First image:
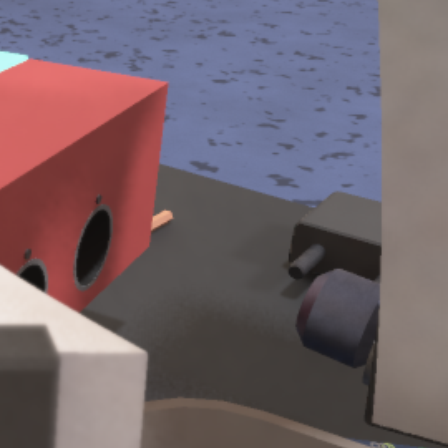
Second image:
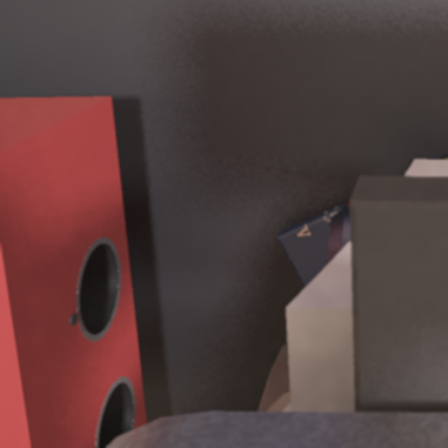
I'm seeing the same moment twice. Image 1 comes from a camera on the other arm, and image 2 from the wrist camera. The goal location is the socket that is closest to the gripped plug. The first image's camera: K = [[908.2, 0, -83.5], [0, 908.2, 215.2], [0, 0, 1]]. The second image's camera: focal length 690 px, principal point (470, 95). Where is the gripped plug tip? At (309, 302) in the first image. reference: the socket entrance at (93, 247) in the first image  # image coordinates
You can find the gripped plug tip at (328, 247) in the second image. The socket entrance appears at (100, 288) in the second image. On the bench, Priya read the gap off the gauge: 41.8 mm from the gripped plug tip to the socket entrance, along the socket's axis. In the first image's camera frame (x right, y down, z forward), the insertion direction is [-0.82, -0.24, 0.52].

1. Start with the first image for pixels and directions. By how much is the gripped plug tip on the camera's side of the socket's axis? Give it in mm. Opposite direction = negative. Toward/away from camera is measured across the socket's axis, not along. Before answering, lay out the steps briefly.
The first image: tip at (309, 302), socket at (93, 247)
The second image: tip at (328, 247), socket at (100, 288)
Let g be the gap along the axis, d the offset away from the first image's camera, and s the offset downward in the first image
s ≈ -1.0 mm
In the first image it looks 41.2 mm out along the axis: 0.94 g + 0.35 d = 41.2
In the second image it looks -5.9 mm across the axis (down is positive): -1.0 d + 0.02 s = -5.9
Solving: g = 41.6 mm, d = 5.9 mm
Answer: -5.9
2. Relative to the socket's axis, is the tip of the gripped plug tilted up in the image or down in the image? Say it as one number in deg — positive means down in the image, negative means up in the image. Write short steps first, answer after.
Tip at (309, 302)
10 mm back along its center line: (363, 324)
If it were straight, that would be at (366, 318)
The difference has a component of 6.7 px down in the image
At about 5.47 px/mm, that's 6.7 / 5.47 = 1.2 mm
Its rear end leans asin(1.2 / 10) = 7° that way, so its tip points up in the image
Answer: -7
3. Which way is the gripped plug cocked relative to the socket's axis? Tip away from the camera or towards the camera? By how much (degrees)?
4° away
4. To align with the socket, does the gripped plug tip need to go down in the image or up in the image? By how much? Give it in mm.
1.0 mm down
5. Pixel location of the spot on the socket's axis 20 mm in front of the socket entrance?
(187, 274)
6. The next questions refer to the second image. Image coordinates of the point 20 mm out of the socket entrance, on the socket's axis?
(211, 284)
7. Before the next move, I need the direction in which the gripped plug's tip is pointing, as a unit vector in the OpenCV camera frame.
[-0.98, -0.08, -0.19]
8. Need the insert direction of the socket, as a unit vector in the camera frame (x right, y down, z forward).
[-1.00, 0.02, -0.09]
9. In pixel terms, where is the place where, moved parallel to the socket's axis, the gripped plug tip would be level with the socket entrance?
(101, 255)
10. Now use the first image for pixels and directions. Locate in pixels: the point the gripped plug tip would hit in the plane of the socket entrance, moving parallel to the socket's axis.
(104, 245)
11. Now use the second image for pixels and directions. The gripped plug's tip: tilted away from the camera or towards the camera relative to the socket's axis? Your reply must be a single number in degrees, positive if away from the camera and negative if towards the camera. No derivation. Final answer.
-7
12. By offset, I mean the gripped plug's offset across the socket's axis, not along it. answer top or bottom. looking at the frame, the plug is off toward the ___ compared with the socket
top
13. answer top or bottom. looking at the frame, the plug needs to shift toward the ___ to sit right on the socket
bottom
